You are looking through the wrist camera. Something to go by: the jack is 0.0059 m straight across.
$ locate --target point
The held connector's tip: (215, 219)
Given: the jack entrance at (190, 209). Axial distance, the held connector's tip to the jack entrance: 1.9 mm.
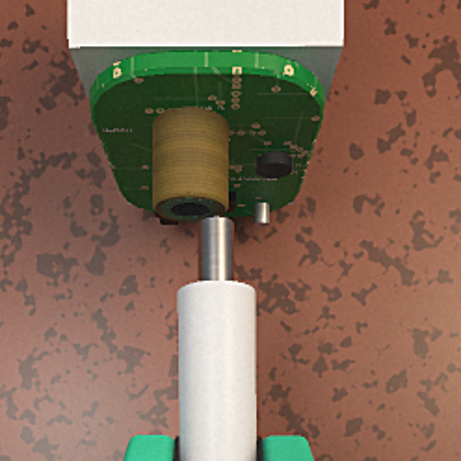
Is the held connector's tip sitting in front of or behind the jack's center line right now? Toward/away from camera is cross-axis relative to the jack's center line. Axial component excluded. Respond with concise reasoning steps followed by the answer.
Tip at (215, 219), jack at (190, 209)
Gap along the axis ≈ 1.9 mm
Pushed straight in, it lands at (215, 205)
Its miss has a component of 4.4 px toward the viewer
Scale that way ≈ 2.51 px/mm
Offset = 4.4 / 2.51 = 1.8 mm
Answer: in front
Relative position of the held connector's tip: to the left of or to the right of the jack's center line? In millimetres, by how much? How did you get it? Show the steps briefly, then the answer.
Tip at (215, 219), jack at (190, 209)
Gap along the axis ≈ 1.9 mm
Pushed straight in, it lands at (215, 205)
Its miss has a component of 25.4 px to the right
Scale that way ≈ 6.62 px/mm
Offset = 25.4 / 6.62 = 3.8 mm
Answer: 3.8 mm right
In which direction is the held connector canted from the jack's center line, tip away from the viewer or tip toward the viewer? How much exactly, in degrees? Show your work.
If it were straight, the held connector would be seen about 71° from end-on
It's seen about 67° from end-on
Its back end leans 71 - 67 = 4° toward the viewer, so its tip points away from the viewer
Answer: 4° away
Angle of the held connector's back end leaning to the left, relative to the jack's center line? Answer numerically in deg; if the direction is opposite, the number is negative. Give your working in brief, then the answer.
Tip at (215, 219)
30 mm back along its center line: (217, 419)
If it were straight, that would be at (214, 420)
The difference has a component of 2.9 px to the right
At about 6.56 px/mm, that's 2.9 / 6.56 = 0.4 mm
Its back end leans asin(0.4 / 30) = 1° that way, so its tip points to the left
Answer: -1
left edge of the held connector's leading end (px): (203, 219)
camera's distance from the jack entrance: 10.4 cm
